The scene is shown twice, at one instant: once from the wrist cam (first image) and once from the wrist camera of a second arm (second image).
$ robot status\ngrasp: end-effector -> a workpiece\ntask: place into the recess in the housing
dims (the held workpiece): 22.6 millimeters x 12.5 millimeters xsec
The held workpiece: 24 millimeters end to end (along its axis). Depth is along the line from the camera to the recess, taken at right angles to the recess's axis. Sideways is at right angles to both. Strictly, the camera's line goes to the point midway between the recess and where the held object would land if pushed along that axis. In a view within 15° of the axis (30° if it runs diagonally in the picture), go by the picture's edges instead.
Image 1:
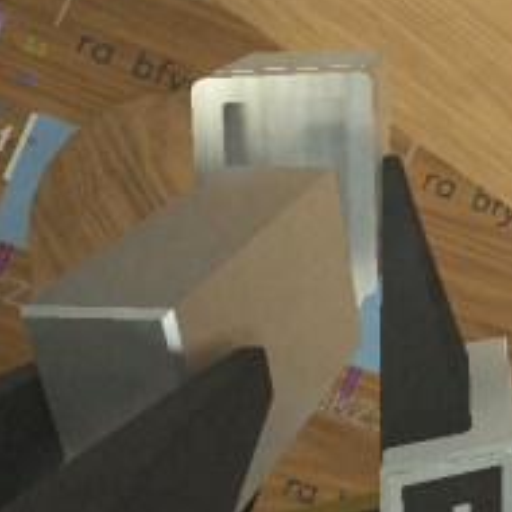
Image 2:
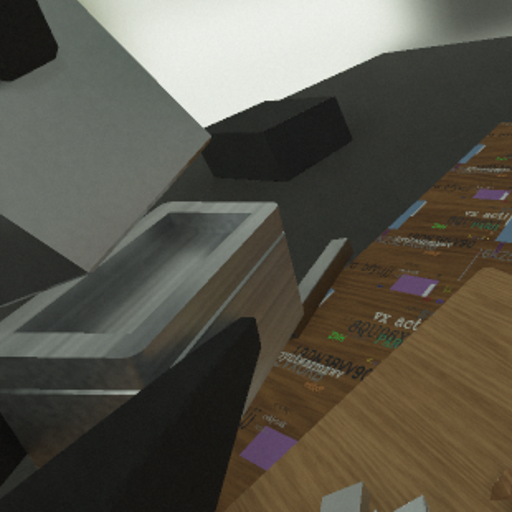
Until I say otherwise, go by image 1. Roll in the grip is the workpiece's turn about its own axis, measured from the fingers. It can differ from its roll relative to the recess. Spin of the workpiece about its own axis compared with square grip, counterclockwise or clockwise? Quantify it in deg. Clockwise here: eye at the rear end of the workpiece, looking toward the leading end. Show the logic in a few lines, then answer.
Across its leading end, its midline runs from [282, 168] to [312, 333]
Square in the fingers, that would run from [282, 168] to [312, 333]
So it's rolled about 0°
Answer: 0°
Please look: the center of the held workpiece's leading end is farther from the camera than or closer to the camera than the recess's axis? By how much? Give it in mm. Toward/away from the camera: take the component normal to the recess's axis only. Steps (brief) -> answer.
Image 1: leading end at [298, 253], recess at [288, 192]
Image 2: leading end at [122, 212], recess at [153, 262]
Let g be the gap along the axis, d the offset away from image 1's camera, and s the offset to the right in image 1
s ≈ 4.5 mm
In image 1 it looks 5.3 mm out along the axis: 0.34 g + 0.94 d - 0.06 s = 5.3
In image 2 it looks 6.9 mm out along the axis: 0.86 g - 0.11 d - 0.49 s = 6.9
Solving: g = 10.8 mm, d = 2.0 mm
Answer: farther, 2.0 mm
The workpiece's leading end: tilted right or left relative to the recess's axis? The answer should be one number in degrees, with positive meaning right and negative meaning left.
+13
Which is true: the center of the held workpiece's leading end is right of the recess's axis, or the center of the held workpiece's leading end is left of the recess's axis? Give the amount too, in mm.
right, 4.5 mm
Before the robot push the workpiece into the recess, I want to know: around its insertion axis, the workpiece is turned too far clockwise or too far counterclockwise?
Too far counterclockwise
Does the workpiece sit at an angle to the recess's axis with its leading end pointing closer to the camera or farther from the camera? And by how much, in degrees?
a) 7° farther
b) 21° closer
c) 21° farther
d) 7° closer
b
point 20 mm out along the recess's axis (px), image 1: [245, 254]
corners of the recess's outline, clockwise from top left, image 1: [222, 103], [345, 96], [350, 275], [230, 290]
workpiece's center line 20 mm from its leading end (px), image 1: [160, 390]
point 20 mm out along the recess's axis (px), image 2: [100, 127]
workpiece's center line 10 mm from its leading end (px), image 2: [44, 150]
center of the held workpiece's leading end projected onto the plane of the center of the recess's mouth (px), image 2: [151, 283]
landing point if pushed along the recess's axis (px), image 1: [315, 220]
